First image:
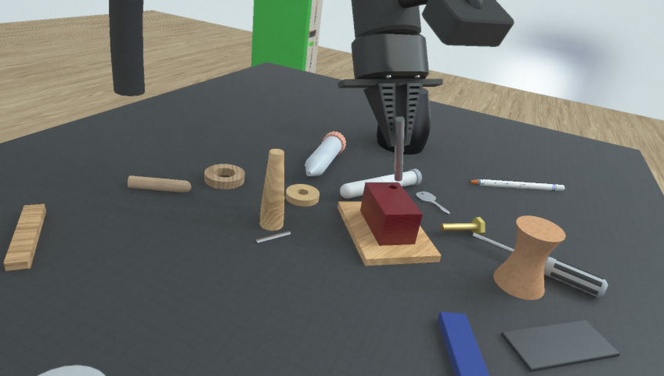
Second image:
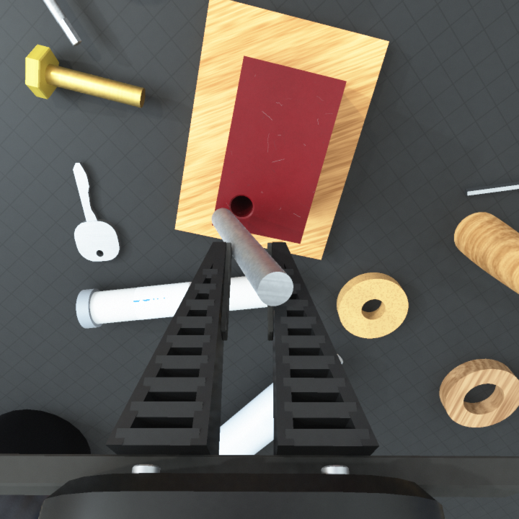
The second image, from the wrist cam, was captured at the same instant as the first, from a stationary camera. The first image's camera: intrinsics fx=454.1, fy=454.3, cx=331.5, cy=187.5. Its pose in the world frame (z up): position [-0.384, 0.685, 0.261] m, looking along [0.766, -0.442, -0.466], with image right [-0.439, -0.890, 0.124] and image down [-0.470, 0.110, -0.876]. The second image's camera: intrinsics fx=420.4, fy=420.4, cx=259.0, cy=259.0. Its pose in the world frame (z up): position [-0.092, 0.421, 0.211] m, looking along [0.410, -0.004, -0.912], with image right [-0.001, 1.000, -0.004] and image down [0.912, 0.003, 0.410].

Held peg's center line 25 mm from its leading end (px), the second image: [235, 235]
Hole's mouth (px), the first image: [392, 186]
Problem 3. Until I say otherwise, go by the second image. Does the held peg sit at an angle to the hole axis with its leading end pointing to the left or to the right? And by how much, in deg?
13° left
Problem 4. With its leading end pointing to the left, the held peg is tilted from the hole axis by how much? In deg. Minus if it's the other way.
+13
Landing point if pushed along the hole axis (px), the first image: [397, 184]
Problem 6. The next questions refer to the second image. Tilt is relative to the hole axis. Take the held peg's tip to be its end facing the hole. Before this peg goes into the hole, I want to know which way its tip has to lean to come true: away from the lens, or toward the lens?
Toward the lens
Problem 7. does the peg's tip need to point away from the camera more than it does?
no
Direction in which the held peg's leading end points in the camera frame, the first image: [0.07, 0.77, 0.63]
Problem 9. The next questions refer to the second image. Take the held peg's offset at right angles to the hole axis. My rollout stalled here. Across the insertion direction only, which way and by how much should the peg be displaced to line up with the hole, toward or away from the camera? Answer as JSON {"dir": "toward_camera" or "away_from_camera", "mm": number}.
{"dir": "toward_camera", "mm": 4.4}
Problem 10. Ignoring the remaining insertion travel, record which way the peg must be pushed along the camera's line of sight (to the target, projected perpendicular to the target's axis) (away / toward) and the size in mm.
Toward, 4.4 mm
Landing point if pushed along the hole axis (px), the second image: [224, 213]
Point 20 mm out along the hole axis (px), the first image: [396, 169]
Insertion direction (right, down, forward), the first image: [-0.12, 0.88, 0.47]
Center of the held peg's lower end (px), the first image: [398, 178]
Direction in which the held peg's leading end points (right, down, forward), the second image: [-0.25, -0.32, 0.91]
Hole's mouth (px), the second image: [241, 206]
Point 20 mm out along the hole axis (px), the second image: [239, 222]
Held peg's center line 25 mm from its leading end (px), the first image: [398, 159]
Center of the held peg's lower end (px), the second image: [222, 218]
